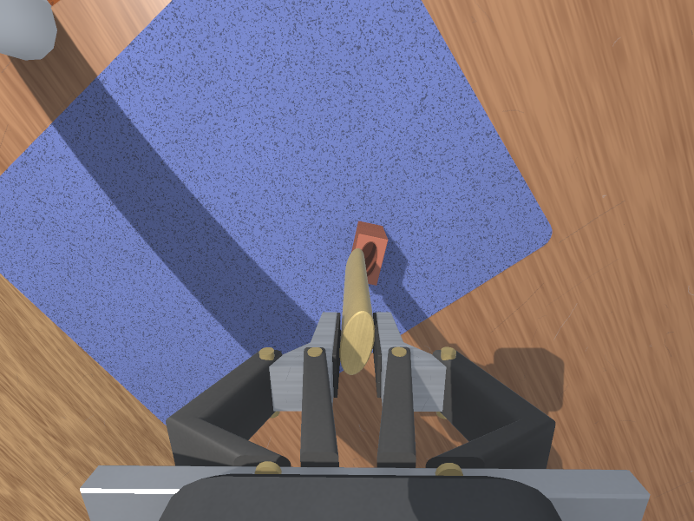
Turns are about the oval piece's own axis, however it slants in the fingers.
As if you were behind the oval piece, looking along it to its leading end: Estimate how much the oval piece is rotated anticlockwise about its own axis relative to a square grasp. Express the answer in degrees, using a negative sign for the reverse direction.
-12
